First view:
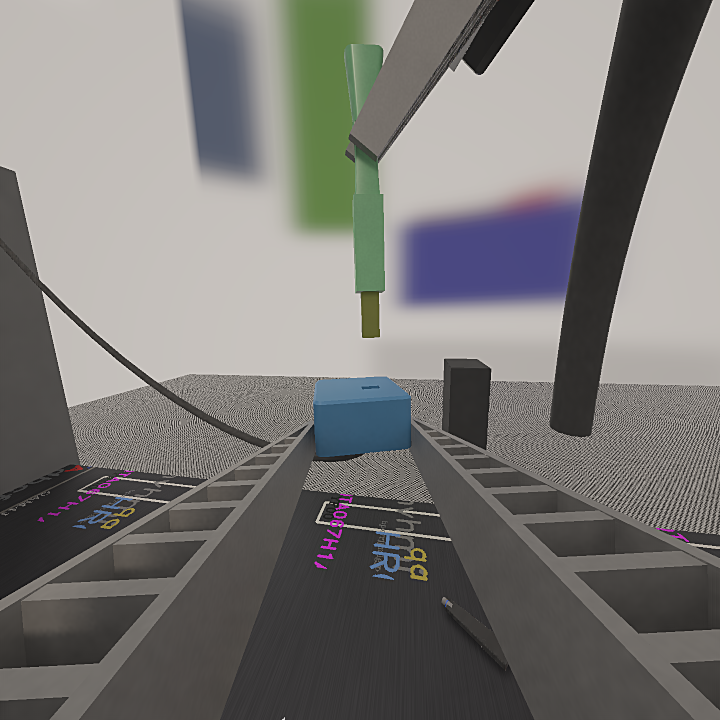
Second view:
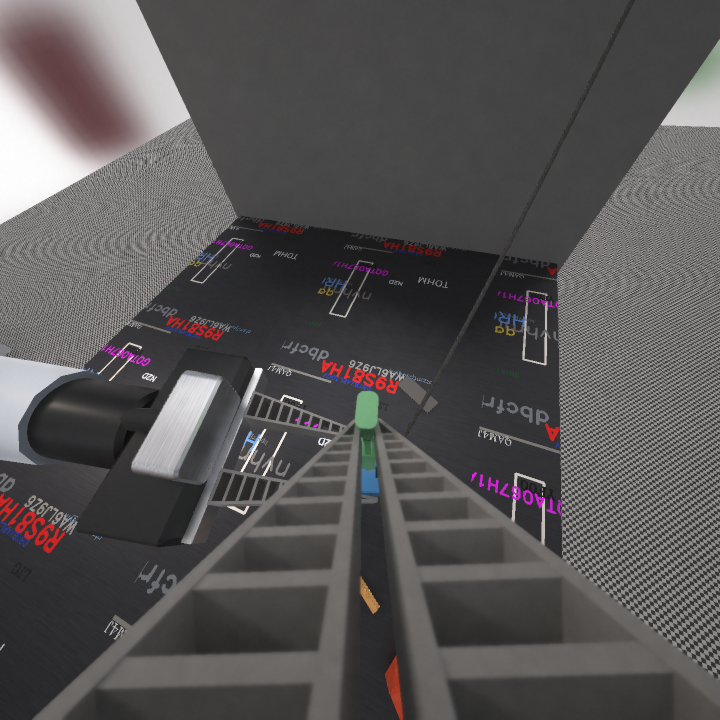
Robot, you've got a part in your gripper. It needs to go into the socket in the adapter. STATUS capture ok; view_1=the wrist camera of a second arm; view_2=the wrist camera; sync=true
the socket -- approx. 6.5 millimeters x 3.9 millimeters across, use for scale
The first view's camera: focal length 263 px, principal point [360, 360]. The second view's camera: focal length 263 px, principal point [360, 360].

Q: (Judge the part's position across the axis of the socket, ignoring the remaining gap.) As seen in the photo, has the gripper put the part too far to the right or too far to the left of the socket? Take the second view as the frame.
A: It has put it too far to the left.
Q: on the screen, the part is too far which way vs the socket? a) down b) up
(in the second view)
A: b
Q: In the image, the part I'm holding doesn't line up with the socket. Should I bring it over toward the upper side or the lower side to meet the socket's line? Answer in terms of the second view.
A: lower
